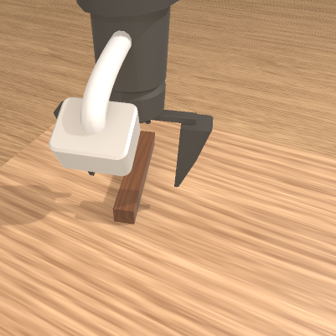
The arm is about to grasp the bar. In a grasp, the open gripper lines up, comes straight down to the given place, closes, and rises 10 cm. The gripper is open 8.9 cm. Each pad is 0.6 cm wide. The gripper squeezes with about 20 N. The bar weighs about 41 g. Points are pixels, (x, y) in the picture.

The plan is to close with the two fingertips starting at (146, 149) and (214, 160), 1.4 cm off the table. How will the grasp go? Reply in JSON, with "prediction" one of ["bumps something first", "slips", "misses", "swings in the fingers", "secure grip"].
{"prediction": "bumps something first"}
